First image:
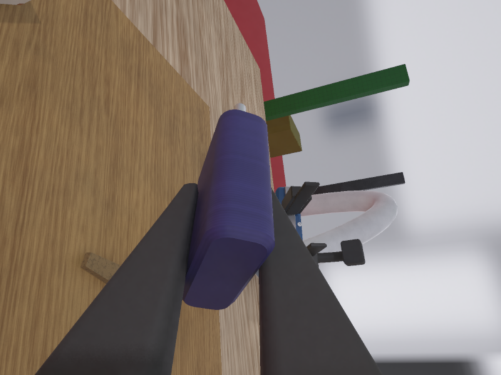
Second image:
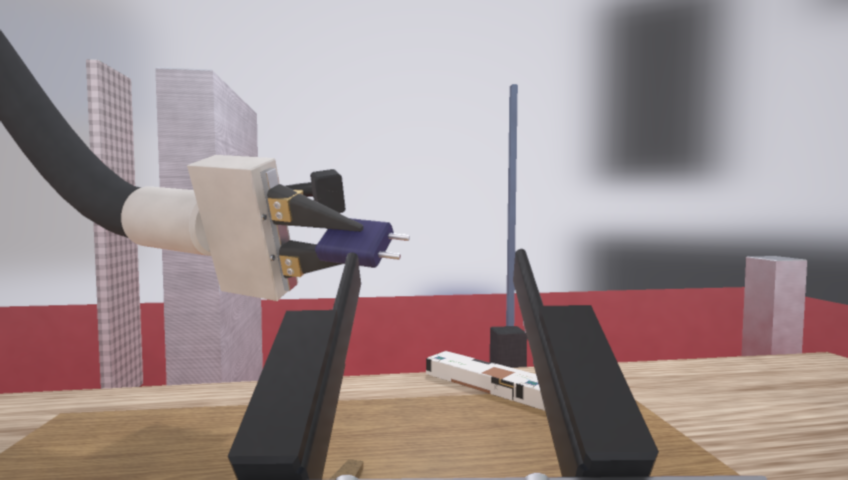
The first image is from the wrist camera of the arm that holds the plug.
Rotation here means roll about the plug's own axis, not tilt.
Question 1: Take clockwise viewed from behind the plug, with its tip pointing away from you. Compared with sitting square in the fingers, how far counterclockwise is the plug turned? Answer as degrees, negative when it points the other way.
-18
